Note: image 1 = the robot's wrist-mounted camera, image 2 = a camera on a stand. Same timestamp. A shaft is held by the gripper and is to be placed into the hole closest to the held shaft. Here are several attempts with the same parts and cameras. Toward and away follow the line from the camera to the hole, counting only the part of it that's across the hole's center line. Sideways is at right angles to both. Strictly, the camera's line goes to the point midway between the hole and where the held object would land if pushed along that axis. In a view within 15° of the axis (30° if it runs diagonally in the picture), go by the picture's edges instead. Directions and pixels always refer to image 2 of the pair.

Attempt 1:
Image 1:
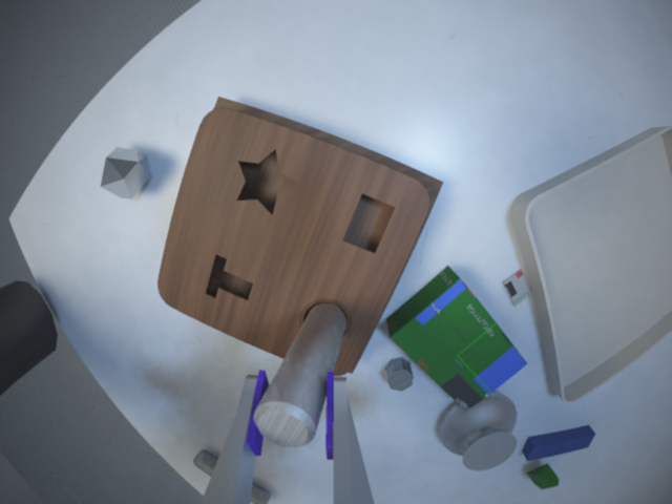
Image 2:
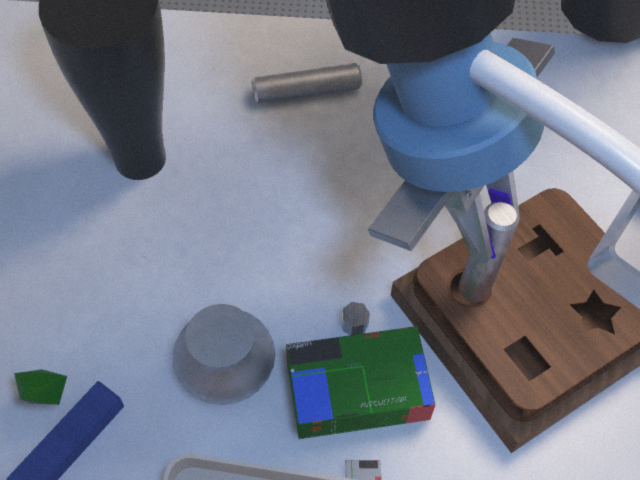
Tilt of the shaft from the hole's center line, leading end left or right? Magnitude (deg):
1.0° left

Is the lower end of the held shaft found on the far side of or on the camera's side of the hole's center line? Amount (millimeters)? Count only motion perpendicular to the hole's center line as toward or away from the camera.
1.9 mm to the camera's side

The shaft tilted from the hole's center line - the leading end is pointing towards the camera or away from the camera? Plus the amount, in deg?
4.1° towards
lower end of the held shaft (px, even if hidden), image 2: (473, 290)

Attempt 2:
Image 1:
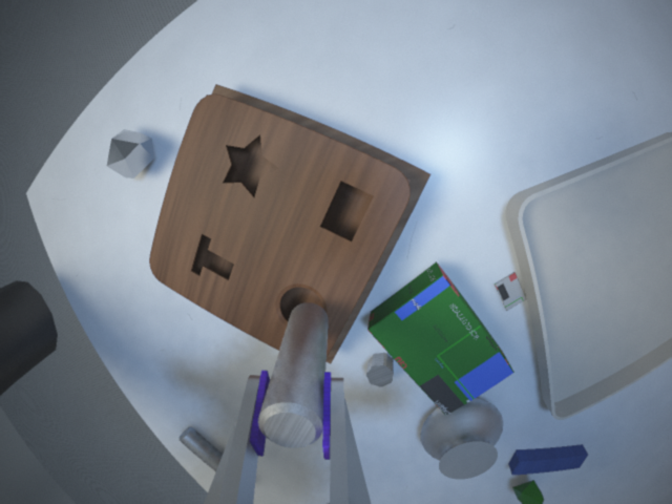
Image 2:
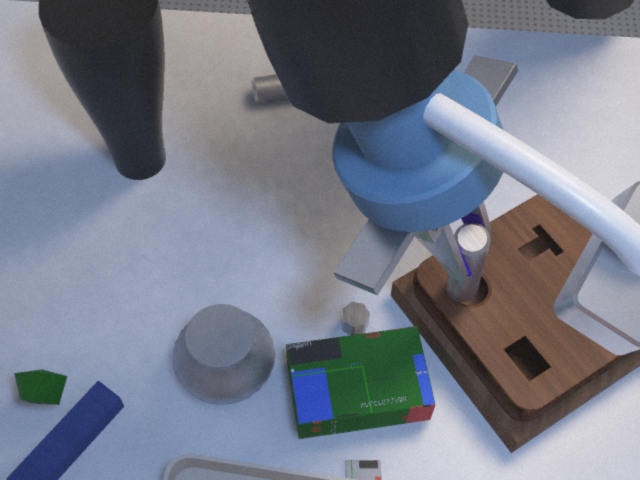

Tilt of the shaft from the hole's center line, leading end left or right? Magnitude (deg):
1.6° right

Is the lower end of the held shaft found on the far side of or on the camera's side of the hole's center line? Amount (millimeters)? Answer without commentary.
4.3 mm to the camera's side

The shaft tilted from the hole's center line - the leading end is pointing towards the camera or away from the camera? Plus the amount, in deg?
8.9° away
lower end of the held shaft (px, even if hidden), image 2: (461, 288)

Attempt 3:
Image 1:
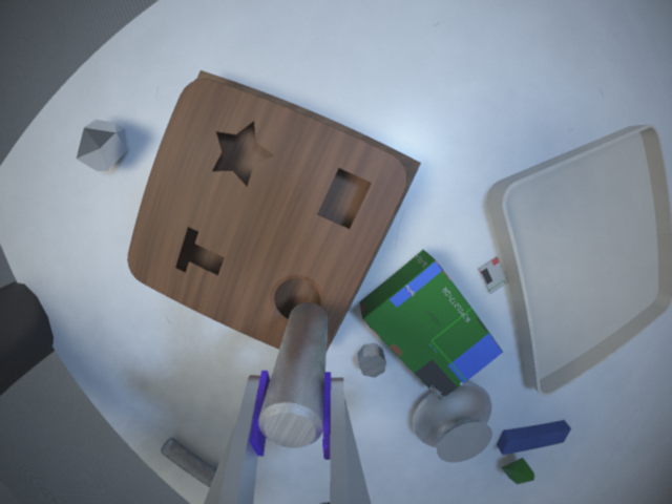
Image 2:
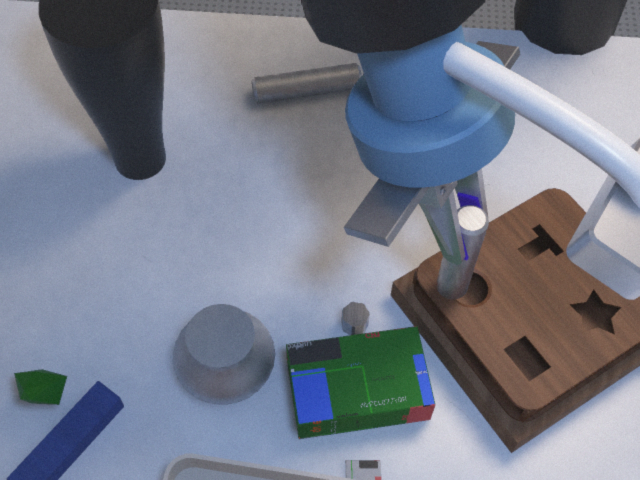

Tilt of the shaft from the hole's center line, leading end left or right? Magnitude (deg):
0.1° right

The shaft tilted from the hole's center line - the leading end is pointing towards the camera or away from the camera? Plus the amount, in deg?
0.1° away
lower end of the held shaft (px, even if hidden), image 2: (451, 286)

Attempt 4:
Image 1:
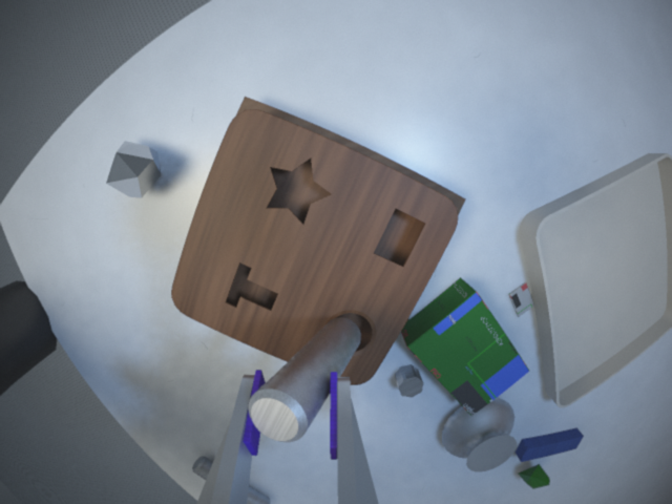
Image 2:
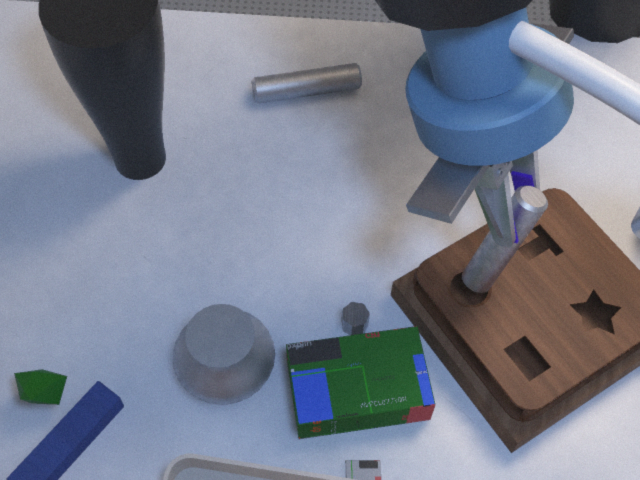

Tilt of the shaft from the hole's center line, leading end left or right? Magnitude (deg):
10.6° left

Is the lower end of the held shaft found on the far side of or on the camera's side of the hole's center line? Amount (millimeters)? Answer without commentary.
3.2 mm to the far side

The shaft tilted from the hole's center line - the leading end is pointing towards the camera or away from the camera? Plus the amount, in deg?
13.8° towards
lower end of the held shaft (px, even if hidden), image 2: (475, 281)

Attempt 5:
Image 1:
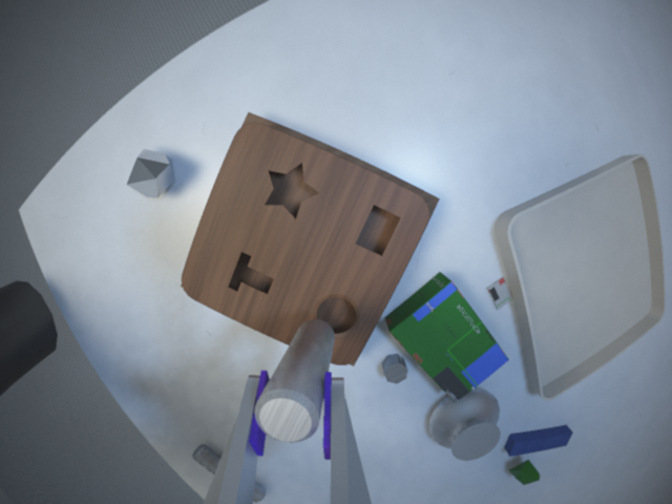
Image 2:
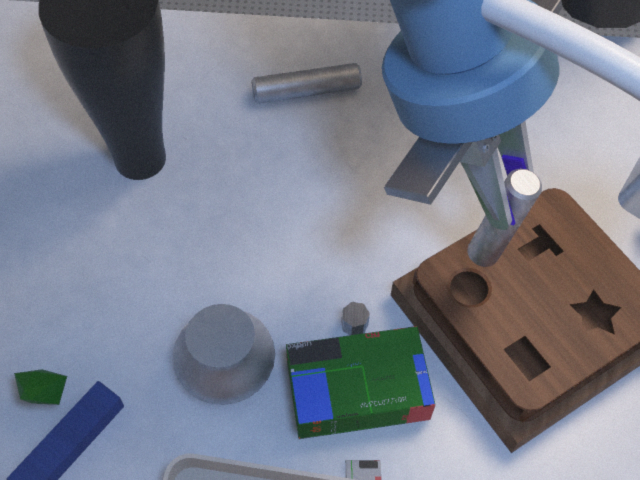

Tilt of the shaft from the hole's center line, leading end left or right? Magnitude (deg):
6.6° left

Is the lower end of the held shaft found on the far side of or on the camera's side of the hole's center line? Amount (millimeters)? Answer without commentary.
9.6 mm to the far side
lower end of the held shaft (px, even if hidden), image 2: (482, 253)

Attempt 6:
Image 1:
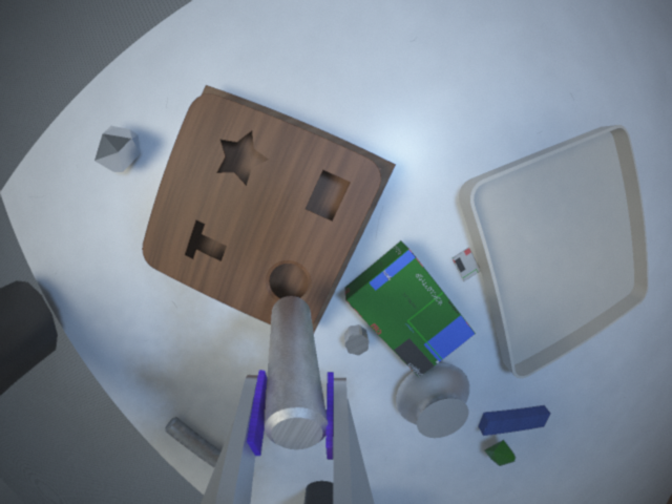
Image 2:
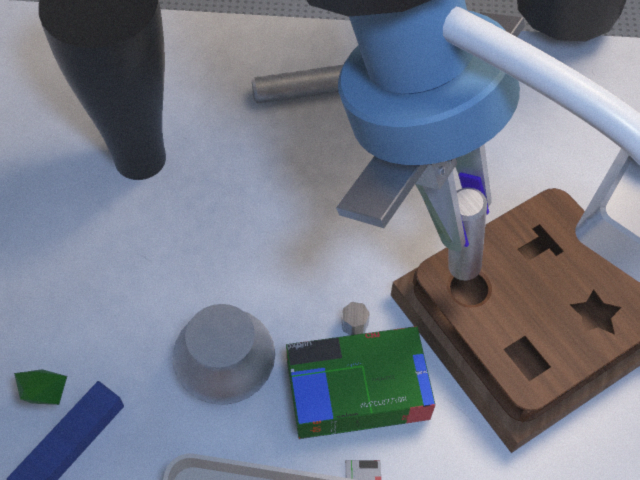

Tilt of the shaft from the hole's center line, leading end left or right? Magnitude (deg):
5.6° right

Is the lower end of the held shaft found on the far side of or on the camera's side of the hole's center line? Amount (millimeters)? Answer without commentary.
3.9 mm to the camera's side

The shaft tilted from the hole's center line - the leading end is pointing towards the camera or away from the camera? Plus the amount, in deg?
6.9° away
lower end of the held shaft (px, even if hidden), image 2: (464, 266)
